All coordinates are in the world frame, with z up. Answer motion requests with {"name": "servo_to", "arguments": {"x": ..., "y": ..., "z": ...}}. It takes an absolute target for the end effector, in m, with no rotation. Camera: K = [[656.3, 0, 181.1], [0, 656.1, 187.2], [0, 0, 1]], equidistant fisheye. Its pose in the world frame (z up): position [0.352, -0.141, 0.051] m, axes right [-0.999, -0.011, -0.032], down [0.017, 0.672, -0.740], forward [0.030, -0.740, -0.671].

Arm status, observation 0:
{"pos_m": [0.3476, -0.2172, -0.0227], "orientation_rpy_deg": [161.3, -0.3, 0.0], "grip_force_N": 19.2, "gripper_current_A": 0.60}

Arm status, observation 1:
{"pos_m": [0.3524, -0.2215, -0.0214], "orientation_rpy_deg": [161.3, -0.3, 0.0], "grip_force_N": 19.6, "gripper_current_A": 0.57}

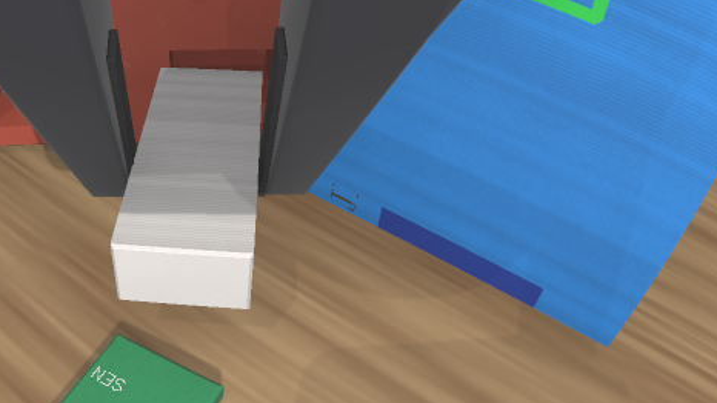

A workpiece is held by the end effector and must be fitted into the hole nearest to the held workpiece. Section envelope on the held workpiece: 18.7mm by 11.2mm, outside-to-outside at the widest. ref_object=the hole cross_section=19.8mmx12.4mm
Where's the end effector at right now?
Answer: [0.3524, -0.2215, -0.0214]
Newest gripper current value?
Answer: 0.57 A
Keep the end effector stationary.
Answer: {"name": "servo_to", "arguments": {"x": 0.3524, "y": -0.2215, "z": -0.0214}}
